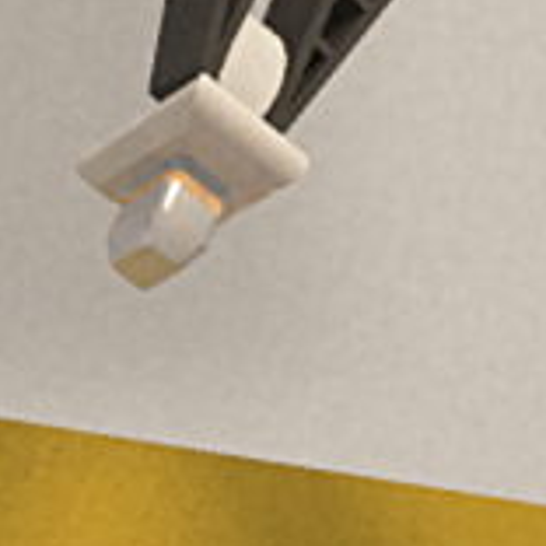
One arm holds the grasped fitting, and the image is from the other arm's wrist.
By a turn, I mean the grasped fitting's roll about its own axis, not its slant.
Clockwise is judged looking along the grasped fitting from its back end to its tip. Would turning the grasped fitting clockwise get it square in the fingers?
no
